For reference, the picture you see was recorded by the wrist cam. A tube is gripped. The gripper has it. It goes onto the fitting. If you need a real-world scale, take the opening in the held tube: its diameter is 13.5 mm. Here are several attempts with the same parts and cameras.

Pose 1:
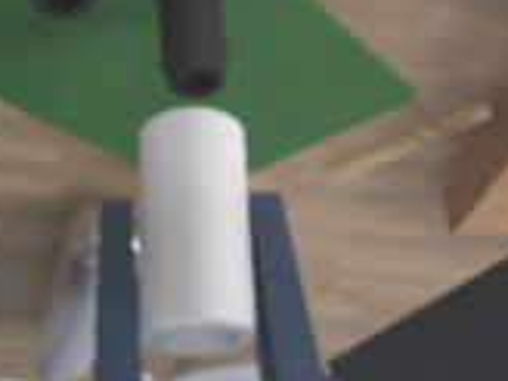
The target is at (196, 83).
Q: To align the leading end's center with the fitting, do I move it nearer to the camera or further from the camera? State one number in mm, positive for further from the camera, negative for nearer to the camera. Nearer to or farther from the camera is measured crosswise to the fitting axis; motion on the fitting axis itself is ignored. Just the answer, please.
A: -2.2
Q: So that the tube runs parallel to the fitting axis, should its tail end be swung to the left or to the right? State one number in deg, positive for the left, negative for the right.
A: -2
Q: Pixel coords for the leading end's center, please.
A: (191, 136)
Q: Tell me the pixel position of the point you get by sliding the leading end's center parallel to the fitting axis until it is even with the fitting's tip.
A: (188, 91)
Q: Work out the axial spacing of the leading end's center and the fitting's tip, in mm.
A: 9.9

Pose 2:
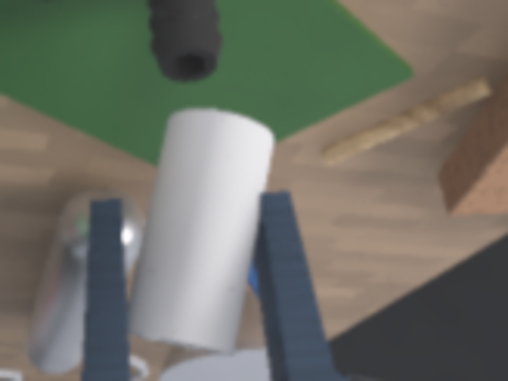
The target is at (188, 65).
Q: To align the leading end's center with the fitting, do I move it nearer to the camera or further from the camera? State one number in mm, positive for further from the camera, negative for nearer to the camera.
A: -5.0
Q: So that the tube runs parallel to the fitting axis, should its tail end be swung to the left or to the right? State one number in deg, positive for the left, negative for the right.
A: -17
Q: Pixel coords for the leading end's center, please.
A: (221, 129)
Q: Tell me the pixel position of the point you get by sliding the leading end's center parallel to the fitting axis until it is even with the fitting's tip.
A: (215, 79)
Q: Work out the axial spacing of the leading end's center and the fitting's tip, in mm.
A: 10.6

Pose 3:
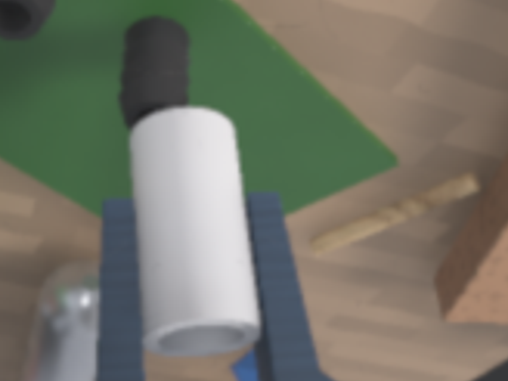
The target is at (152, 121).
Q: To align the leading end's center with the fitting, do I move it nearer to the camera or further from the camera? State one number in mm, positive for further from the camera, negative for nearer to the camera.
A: -1.9
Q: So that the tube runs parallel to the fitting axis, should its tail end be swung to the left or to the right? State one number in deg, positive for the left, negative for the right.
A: 6
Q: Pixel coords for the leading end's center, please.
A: (181, 136)
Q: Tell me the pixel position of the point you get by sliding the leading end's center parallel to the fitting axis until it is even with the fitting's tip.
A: (182, 129)
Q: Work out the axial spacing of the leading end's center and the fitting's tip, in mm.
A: 1.7

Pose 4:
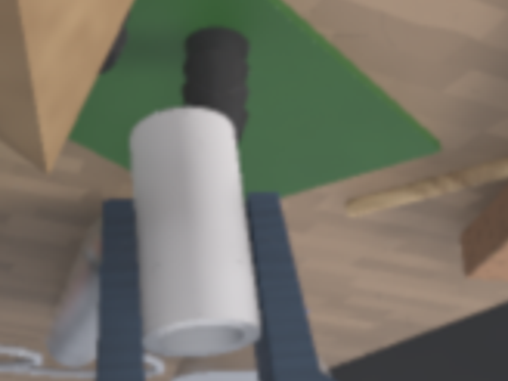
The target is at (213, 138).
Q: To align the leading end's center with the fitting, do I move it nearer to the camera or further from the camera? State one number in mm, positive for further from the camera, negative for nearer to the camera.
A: 3.8
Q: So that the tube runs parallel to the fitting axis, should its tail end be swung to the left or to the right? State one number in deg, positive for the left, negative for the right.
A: 8
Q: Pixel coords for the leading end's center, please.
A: (181, 136)
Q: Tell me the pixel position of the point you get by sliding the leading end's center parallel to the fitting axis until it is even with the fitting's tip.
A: (182, 126)
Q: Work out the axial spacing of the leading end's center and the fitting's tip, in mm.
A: 2.1

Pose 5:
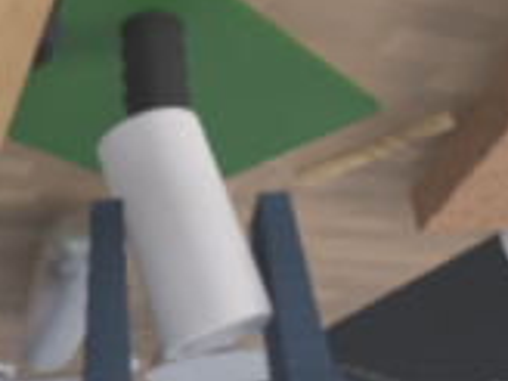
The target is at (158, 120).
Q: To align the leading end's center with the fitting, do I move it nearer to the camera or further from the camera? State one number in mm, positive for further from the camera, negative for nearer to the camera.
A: 5.2
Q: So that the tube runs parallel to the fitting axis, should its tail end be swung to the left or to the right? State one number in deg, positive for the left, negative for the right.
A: 14
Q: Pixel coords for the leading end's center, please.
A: (147, 136)
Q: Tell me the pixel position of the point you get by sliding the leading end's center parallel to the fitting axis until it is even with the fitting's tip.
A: (145, 106)
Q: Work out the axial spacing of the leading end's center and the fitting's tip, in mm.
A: 6.3

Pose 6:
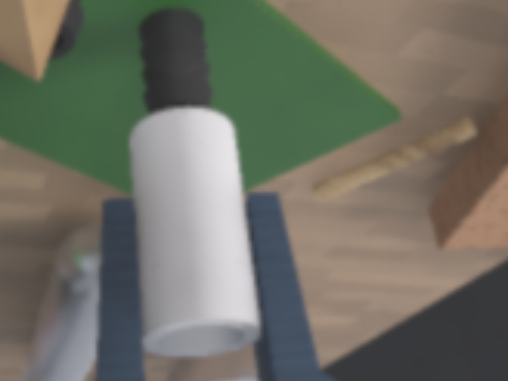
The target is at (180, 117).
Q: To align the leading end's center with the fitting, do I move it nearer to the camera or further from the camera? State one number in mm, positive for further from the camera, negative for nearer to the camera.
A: 0.0
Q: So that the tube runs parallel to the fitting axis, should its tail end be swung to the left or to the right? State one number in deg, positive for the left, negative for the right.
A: 0
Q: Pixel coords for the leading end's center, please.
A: (181, 136)
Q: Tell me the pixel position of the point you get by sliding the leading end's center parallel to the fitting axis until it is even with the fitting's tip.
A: (180, 117)
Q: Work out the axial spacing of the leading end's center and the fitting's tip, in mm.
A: 4.0

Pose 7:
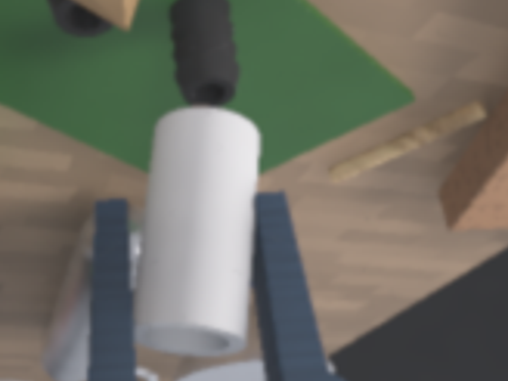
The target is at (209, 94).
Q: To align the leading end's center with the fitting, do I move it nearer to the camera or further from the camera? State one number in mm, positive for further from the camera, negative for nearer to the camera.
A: 5.1
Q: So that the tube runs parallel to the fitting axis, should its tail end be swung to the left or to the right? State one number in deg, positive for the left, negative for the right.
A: -11
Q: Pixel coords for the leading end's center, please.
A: (207, 134)
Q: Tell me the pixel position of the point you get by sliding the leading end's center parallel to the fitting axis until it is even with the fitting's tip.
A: (200, 79)
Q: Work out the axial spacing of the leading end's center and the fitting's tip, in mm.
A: 12.3

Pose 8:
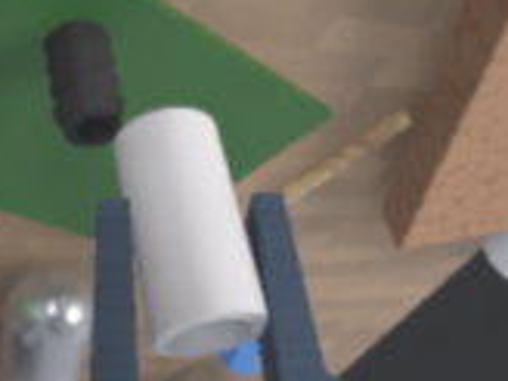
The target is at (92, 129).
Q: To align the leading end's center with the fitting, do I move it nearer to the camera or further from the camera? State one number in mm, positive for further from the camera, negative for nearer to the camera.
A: -4.8
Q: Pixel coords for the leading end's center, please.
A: (164, 138)
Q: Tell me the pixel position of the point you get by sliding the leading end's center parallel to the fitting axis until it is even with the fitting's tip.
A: (162, 132)
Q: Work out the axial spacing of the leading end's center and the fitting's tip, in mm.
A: 1.5
